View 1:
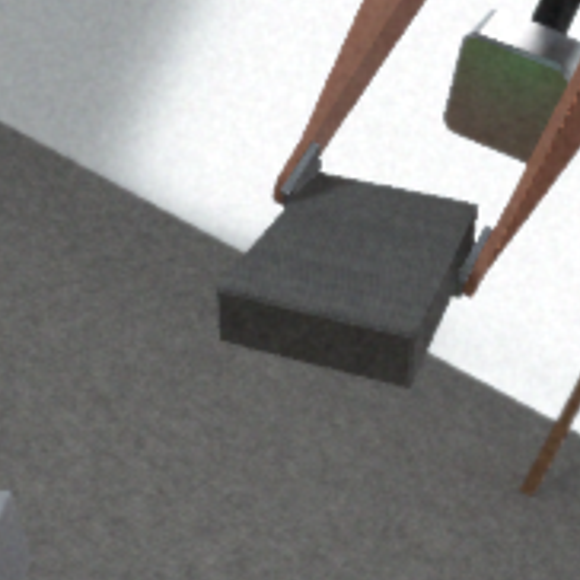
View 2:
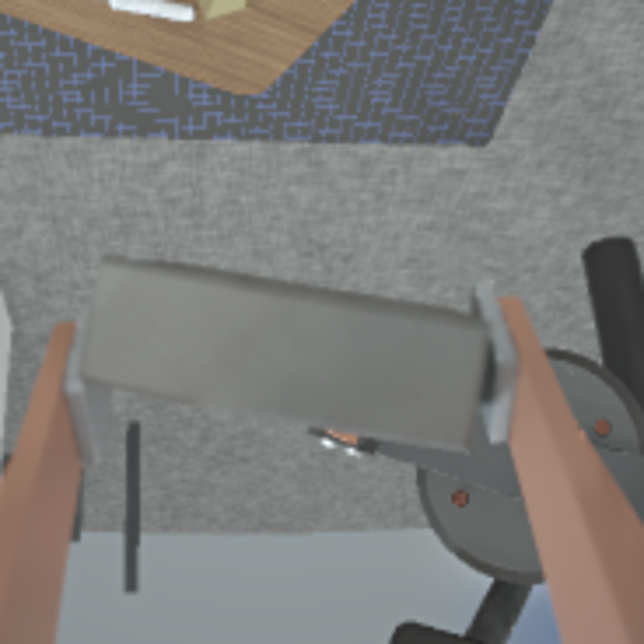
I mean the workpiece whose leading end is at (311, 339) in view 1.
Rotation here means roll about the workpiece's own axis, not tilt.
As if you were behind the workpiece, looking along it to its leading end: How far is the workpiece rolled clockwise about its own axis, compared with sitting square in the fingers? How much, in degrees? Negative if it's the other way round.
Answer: 13
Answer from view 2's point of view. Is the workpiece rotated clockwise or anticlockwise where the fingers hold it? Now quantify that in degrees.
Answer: Clockwise, 13°
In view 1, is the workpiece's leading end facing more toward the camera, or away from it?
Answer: Toward
